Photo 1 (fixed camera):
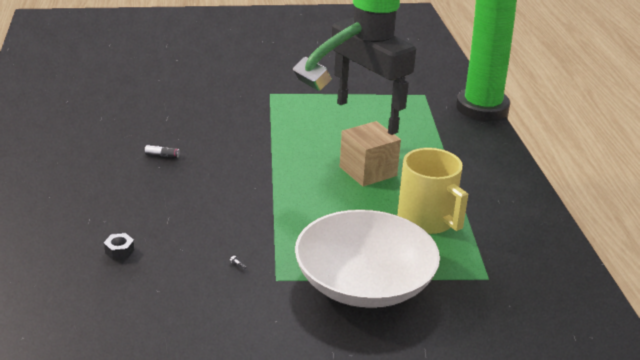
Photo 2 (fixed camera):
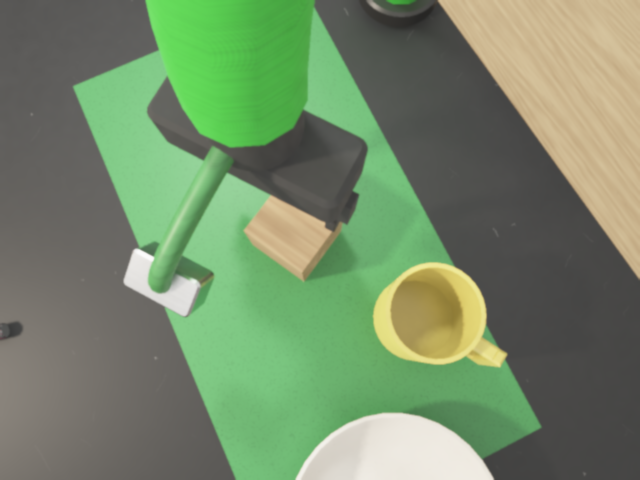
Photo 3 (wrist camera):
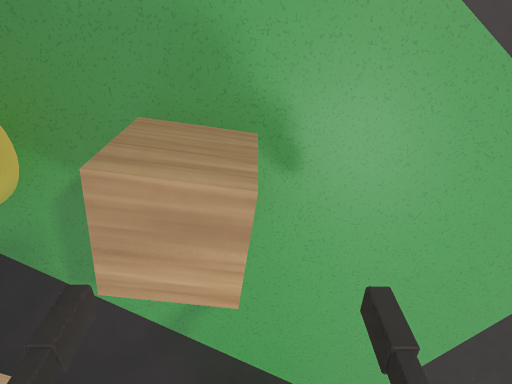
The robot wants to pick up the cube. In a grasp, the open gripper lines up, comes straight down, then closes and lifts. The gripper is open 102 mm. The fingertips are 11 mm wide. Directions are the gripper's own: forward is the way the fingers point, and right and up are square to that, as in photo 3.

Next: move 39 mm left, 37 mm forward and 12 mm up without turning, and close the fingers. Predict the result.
It's held firmly, and lifts cleanly.

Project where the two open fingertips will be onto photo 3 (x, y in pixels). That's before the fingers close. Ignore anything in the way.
[42, 216] and [260, 217]

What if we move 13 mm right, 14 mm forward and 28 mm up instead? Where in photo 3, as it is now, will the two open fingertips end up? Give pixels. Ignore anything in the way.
[128, 216] and [398, 218]

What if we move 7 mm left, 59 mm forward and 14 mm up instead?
[126, 191] and [320, 192]
